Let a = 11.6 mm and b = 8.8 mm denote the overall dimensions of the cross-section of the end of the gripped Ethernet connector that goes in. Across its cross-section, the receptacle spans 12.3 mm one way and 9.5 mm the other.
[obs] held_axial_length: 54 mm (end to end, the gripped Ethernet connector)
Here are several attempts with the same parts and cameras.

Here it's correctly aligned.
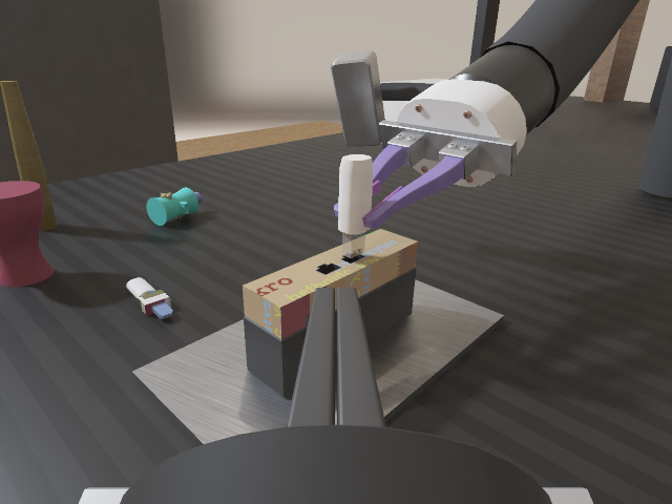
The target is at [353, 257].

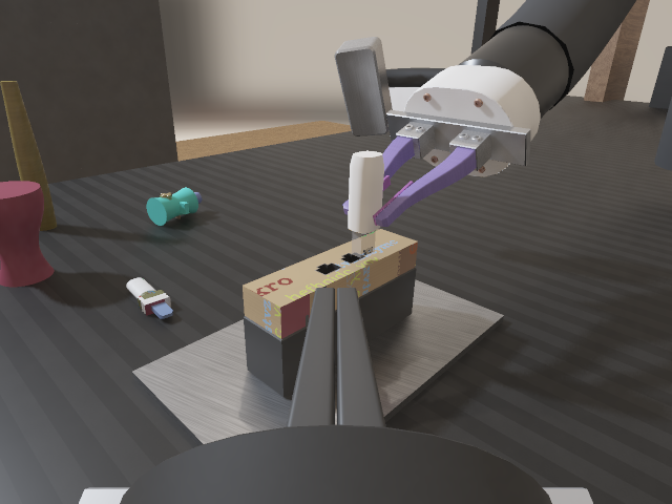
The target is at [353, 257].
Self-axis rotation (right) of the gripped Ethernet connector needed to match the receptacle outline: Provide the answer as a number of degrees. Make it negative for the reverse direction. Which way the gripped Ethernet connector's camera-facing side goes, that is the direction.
0
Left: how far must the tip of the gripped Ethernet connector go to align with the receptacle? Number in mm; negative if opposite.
5
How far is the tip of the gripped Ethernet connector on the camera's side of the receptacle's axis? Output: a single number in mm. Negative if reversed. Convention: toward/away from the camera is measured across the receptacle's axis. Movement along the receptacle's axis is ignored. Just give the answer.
5
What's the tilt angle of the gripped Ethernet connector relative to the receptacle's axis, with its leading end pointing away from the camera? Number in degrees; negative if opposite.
0
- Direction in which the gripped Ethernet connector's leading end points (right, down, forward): [-0.02, 0.91, 0.41]
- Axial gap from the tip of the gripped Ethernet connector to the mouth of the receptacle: 5 mm

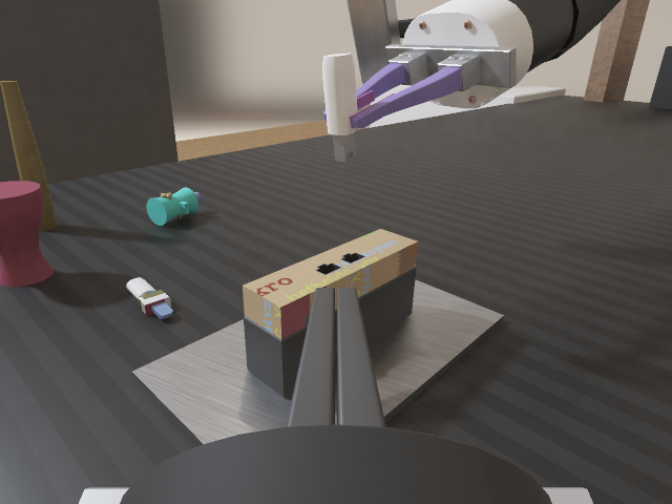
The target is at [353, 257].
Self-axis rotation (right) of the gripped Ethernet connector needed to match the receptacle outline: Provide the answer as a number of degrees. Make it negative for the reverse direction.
-12
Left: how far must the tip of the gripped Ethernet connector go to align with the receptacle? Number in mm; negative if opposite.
-6
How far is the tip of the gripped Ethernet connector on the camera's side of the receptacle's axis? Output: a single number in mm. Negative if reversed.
-25
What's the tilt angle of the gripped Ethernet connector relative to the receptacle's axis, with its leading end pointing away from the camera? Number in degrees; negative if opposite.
3
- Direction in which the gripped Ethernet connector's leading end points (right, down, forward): [0.08, 0.89, 0.45]
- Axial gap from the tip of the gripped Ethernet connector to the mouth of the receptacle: 50 mm

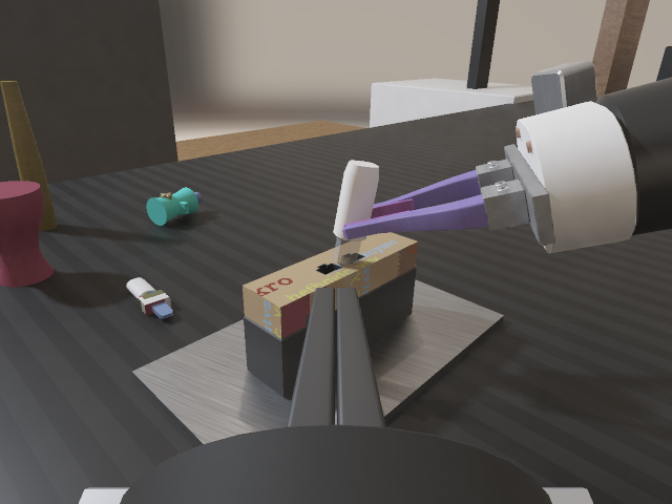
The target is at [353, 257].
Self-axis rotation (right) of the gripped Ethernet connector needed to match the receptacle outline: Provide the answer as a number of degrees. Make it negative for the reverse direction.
28
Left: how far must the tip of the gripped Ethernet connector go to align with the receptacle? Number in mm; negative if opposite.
-5
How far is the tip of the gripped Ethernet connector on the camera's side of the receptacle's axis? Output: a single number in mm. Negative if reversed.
7
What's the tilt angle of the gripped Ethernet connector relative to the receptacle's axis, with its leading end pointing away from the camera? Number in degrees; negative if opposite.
-2
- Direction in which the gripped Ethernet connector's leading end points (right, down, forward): [-0.17, 0.91, 0.38]
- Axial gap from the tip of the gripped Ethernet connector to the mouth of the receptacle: 1 mm

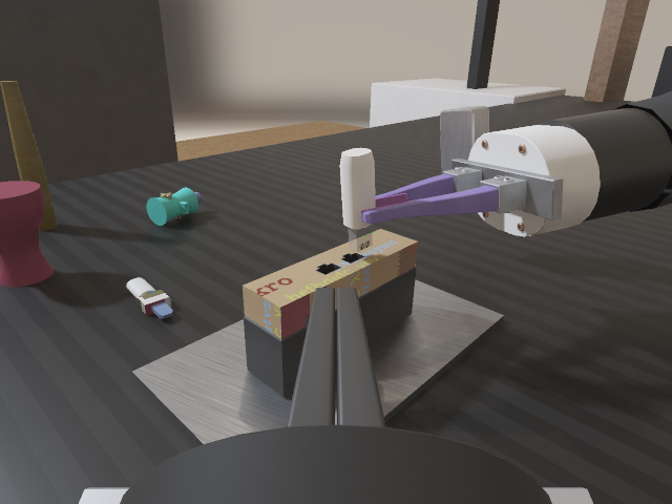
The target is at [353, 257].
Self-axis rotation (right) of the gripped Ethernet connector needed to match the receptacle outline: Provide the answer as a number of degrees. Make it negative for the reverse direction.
6
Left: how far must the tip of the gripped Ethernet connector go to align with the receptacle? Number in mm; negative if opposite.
4
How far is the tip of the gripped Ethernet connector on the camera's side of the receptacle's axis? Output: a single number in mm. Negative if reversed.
-2
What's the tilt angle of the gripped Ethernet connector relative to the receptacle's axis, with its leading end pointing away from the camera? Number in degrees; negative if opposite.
4
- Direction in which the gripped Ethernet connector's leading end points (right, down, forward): [0.06, 0.88, 0.47]
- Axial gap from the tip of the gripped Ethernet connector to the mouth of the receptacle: 6 mm

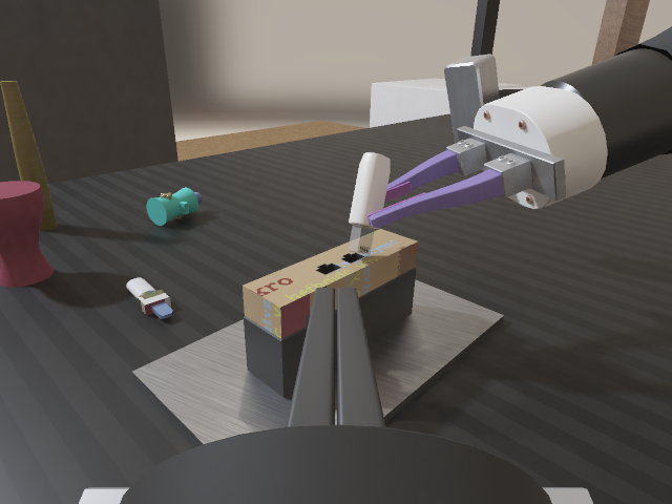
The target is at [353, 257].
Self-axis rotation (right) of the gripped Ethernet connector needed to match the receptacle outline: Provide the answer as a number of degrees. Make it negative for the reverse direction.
1
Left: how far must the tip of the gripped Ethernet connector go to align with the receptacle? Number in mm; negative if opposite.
3
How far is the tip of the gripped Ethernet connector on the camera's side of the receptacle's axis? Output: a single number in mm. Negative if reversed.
2
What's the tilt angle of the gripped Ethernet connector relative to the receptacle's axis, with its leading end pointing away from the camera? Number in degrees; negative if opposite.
-26
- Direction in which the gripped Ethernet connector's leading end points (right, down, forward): [-0.18, 0.98, -0.02]
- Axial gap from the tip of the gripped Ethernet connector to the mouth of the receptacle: 4 mm

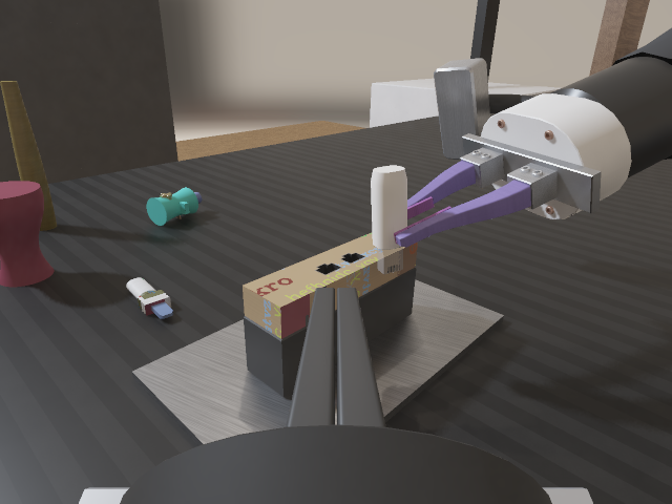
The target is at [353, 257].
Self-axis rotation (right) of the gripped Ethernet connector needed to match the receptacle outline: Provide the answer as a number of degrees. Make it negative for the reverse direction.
22
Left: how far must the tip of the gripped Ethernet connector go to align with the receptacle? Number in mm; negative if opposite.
21
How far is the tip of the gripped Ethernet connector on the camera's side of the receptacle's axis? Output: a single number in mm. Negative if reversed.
14
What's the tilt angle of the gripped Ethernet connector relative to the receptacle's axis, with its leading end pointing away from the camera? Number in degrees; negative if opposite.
-1
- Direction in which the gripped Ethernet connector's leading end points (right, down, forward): [0.06, 0.92, 0.40]
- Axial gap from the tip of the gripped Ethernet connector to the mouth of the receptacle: 1 mm

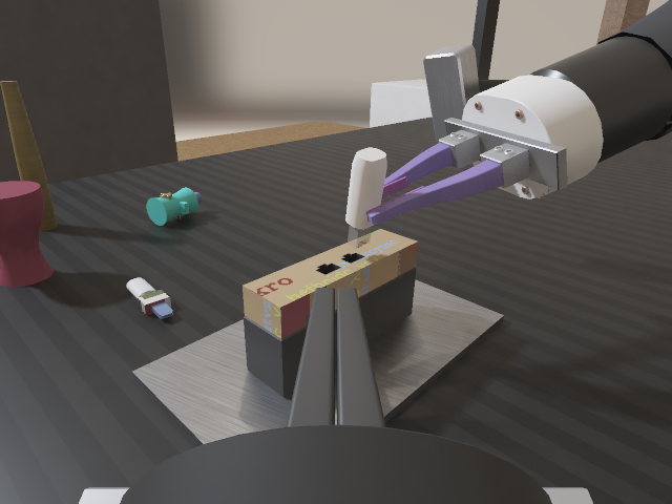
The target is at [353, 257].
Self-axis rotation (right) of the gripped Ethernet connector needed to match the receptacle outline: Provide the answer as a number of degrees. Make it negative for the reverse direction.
2
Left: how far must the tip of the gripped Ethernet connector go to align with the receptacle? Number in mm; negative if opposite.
3
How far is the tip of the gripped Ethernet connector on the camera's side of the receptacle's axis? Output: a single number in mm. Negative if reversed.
-3
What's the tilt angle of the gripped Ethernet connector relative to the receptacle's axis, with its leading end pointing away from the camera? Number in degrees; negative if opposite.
13
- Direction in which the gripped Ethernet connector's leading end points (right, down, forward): [-0.08, 0.79, 0.61]
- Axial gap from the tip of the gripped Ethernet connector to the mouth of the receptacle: 8 mm
